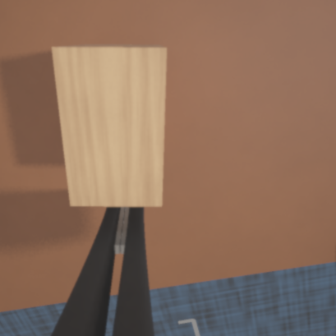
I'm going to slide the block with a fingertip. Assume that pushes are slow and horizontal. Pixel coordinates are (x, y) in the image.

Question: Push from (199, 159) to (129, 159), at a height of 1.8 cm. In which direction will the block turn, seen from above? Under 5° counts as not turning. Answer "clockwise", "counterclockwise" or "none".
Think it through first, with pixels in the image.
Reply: In the image, it goes mostly left.
The center of mass is at (120, 115). Projected to the push's height, it's at (121, 111).
The push's line passes below the center of mass.
Pushing left, below the center of mass, turns it clockwise.
Answer: clockwise
